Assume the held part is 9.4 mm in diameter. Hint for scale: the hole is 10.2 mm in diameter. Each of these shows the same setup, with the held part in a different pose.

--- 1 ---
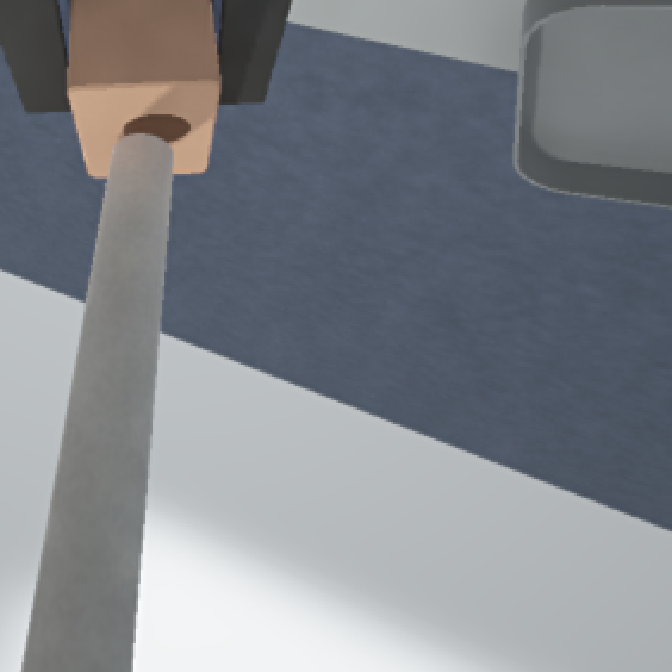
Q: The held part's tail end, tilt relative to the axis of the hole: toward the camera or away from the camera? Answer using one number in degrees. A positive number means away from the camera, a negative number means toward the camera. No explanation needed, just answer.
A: -17
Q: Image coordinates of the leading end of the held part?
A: [143, 154]

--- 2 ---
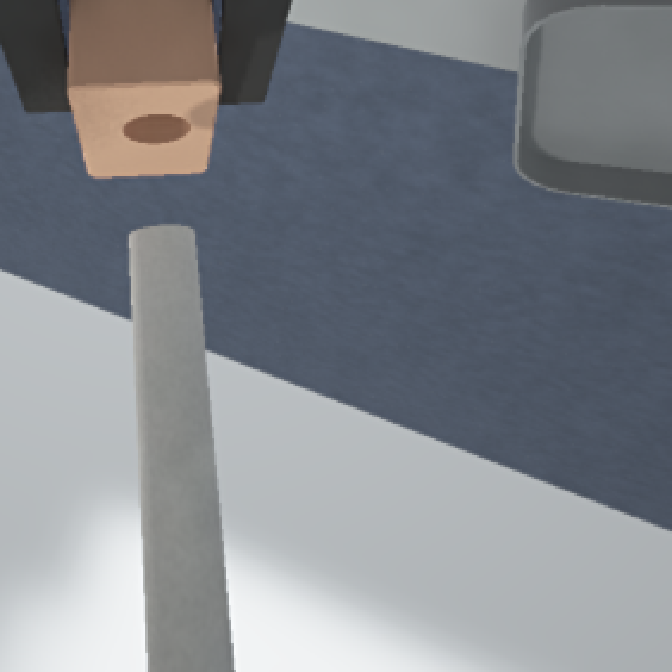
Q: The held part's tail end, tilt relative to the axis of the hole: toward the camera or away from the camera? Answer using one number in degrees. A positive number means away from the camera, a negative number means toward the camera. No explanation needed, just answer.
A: 2
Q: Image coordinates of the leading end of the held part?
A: [161, 234]

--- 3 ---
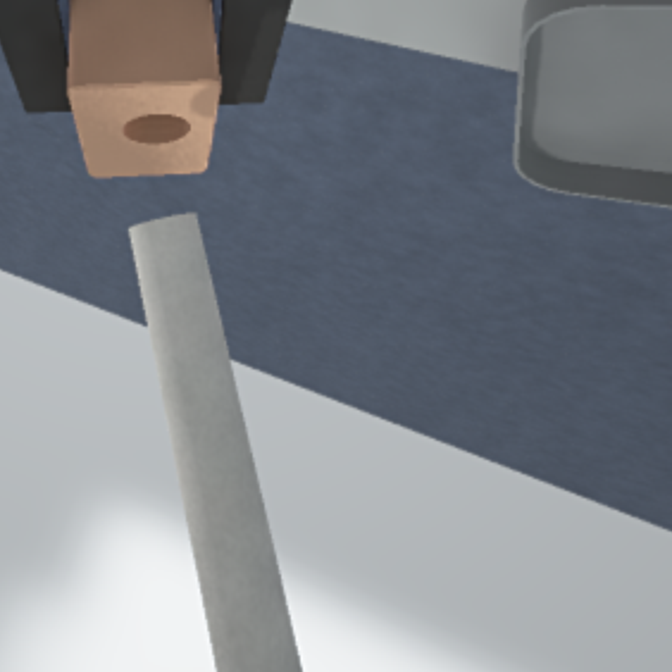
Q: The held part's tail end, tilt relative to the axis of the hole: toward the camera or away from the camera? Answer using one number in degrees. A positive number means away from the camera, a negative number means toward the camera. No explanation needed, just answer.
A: 12
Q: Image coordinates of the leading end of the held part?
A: [162, 221]

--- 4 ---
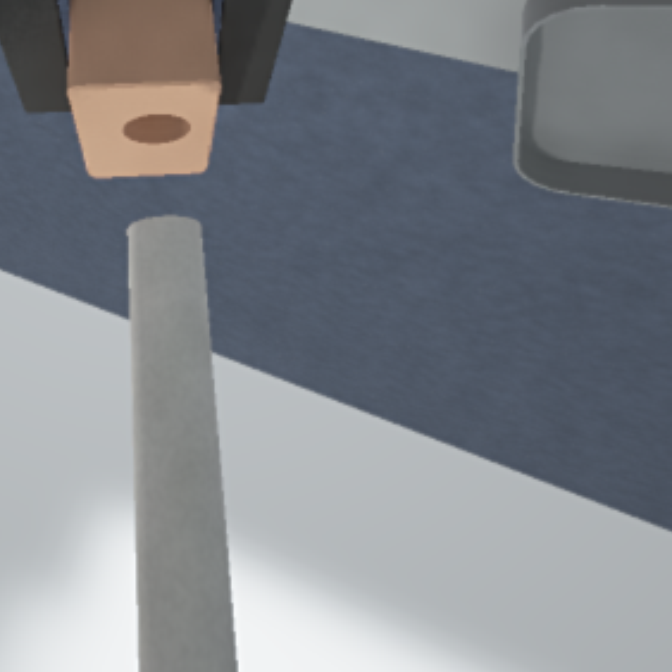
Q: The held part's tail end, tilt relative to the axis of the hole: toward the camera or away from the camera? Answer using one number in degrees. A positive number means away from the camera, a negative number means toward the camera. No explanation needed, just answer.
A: 0
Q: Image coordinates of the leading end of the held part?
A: [164, 227]

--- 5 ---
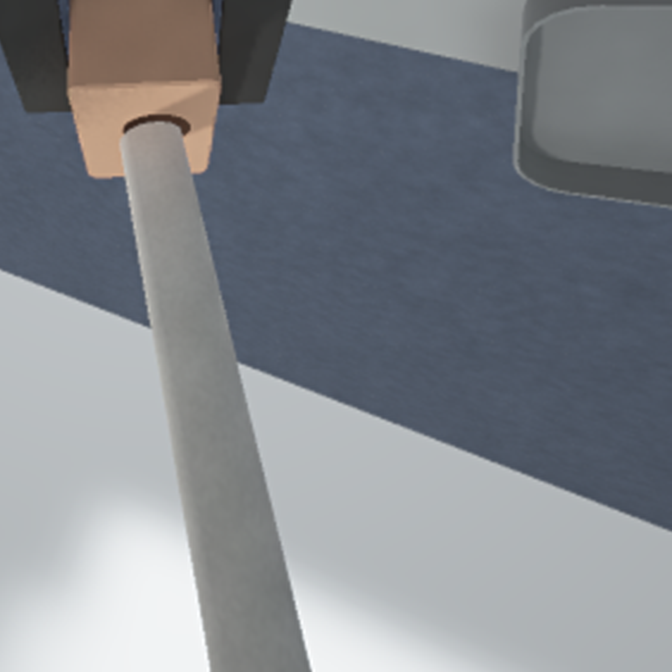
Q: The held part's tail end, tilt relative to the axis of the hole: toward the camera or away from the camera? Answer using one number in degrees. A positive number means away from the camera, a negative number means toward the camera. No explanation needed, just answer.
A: -5
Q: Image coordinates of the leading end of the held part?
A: [150, 139]

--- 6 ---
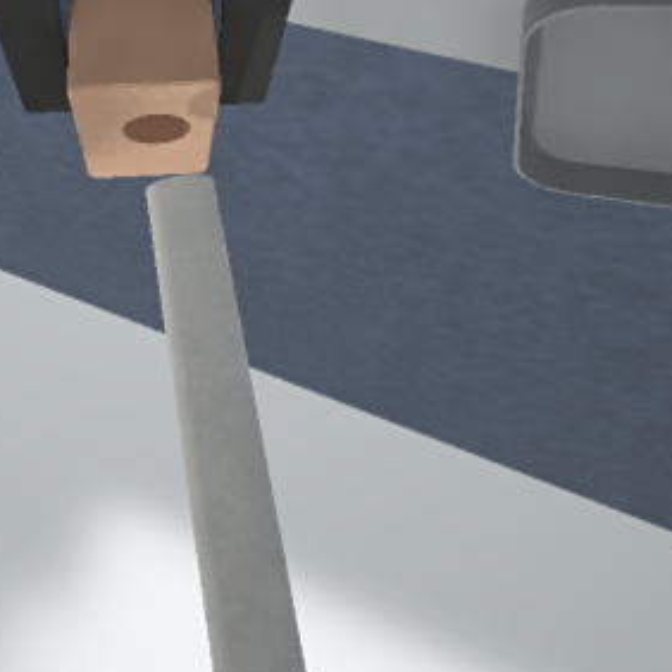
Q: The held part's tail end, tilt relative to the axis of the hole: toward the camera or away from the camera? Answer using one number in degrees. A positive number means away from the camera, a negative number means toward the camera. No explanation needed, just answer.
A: 4
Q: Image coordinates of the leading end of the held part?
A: [179, 185]

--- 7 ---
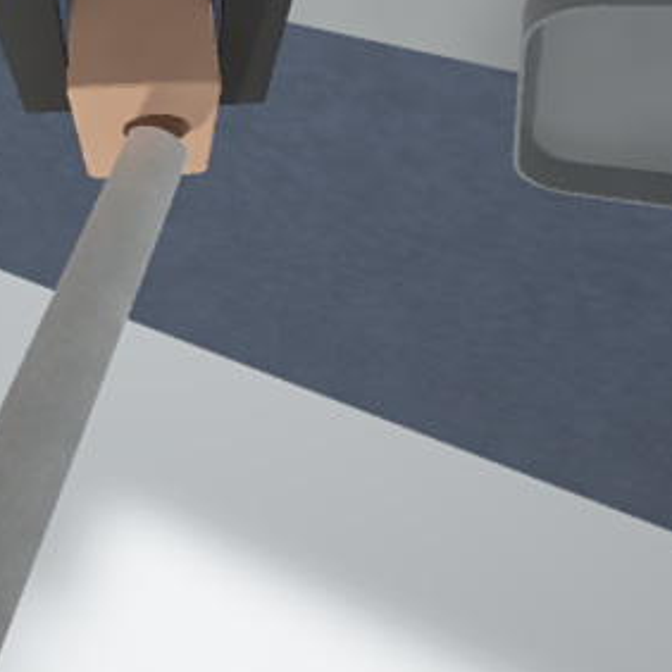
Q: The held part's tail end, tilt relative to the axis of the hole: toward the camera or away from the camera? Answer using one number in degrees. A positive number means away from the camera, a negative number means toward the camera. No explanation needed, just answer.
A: -11
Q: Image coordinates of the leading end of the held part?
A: [157, 146]

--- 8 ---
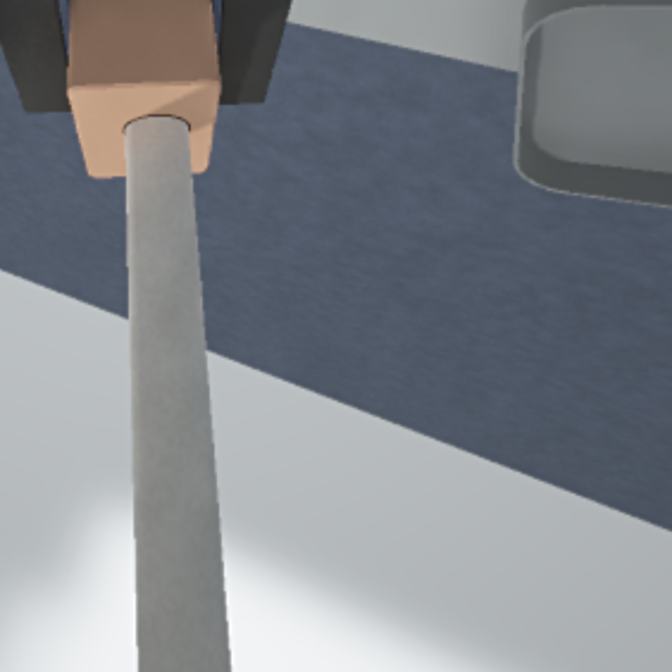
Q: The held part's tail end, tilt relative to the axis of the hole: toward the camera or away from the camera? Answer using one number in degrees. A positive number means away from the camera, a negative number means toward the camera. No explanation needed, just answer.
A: 0
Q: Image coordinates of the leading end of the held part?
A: [156, 130]
